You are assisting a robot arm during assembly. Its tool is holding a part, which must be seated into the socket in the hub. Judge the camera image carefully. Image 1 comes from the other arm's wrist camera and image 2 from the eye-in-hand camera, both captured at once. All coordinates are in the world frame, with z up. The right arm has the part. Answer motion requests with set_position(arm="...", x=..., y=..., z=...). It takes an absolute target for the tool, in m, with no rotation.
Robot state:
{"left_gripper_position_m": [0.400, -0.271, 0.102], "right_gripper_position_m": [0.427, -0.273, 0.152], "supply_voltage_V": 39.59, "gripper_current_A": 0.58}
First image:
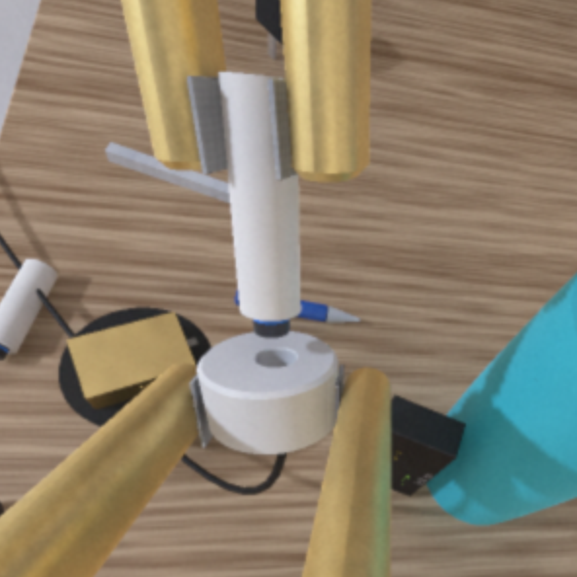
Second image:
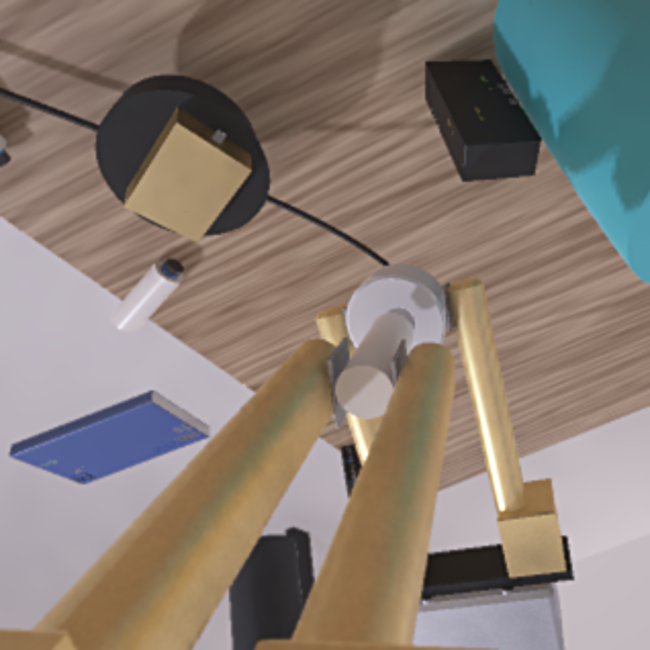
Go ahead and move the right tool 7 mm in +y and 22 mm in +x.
set_position(arm="right", x=0.449, y=-0.266, z=0.152)
